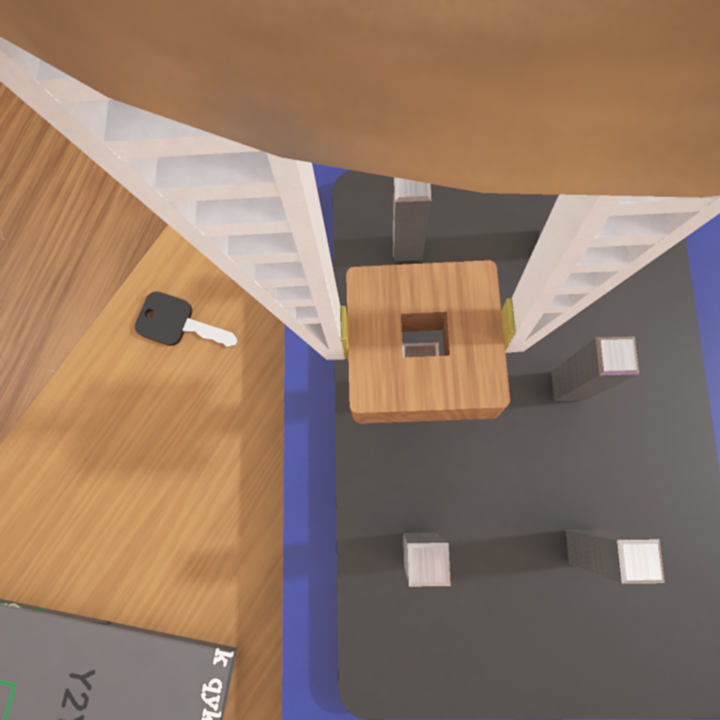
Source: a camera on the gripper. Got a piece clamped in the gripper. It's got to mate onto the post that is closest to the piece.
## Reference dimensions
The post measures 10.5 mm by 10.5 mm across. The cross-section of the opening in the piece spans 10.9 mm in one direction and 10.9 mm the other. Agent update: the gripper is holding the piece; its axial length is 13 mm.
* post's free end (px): (420, 360)
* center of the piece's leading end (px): (422, 351)
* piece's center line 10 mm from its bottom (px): (424, 338)
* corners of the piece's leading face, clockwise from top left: (349, 289), (487, 282), (500, 418), (353, 423)
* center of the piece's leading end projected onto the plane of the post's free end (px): (420, 360)
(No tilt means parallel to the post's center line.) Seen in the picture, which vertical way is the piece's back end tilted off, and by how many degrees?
Up, 4°
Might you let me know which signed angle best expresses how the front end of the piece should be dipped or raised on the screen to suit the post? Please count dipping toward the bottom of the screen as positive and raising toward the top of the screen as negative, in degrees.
-4°
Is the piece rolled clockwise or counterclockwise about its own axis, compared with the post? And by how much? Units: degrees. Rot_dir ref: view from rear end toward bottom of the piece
1 degree counterclockwise
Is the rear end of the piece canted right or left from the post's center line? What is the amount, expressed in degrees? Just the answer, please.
0 degrees
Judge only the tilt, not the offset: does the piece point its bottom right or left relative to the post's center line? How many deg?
0 degrees
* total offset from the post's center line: 0.1 mm
